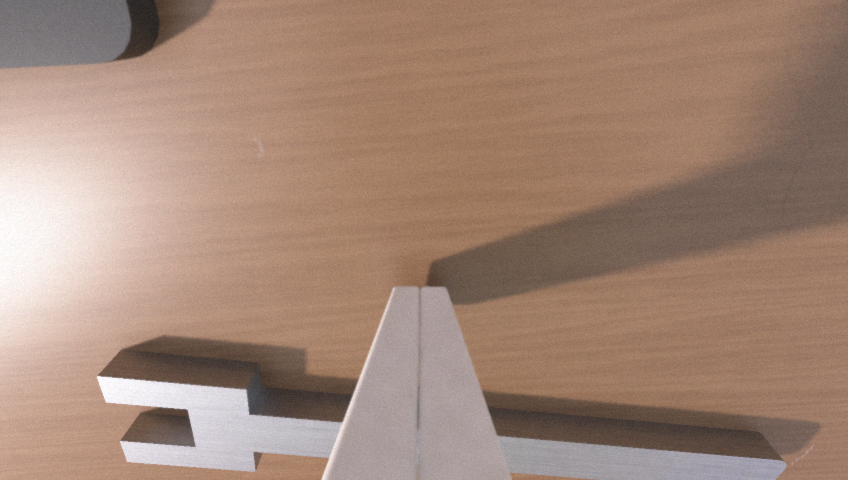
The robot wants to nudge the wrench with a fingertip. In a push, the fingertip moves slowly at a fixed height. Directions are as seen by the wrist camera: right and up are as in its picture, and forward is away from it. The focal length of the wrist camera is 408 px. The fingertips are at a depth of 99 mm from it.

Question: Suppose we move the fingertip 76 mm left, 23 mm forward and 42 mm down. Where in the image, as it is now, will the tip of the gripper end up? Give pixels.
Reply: [166, 431]

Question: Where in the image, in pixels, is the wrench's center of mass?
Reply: [431, 434]

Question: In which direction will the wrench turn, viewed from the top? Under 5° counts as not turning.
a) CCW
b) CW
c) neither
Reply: a

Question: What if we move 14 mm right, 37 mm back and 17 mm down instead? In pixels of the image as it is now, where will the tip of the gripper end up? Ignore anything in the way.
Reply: [508, 456]

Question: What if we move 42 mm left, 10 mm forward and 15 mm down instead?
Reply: [263, 353]
